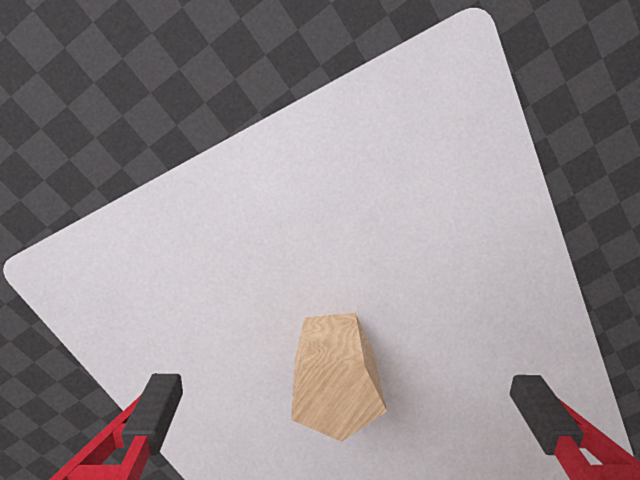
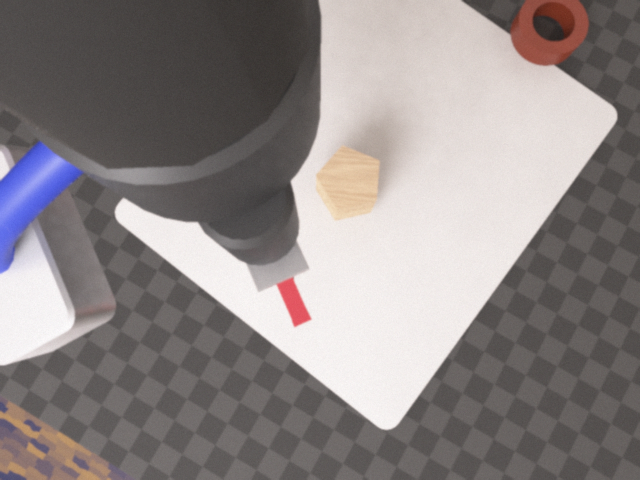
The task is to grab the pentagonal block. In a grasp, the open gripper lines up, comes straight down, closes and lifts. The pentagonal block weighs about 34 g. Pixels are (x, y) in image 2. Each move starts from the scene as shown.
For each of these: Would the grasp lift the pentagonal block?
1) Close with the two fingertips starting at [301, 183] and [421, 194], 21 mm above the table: Yes.
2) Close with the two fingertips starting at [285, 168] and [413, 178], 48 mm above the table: No.
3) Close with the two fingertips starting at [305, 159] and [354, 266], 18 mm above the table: No.
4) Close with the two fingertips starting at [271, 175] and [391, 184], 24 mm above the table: Yes.
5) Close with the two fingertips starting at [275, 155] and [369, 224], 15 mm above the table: No.
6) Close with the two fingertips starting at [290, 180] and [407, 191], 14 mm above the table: Yes.
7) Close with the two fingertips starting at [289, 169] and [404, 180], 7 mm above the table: Yes.
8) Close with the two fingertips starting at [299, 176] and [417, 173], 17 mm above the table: Yes.
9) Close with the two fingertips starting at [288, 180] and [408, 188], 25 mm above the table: Yes.
